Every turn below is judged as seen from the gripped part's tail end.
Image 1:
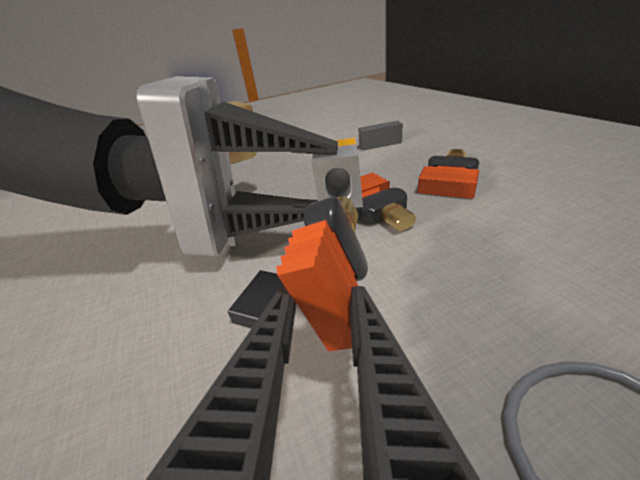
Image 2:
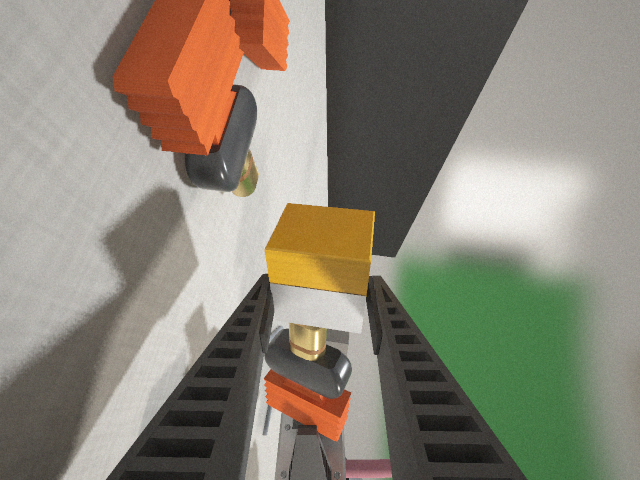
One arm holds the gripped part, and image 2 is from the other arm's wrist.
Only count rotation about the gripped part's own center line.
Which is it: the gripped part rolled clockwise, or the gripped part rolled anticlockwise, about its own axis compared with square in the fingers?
Anticlockwise
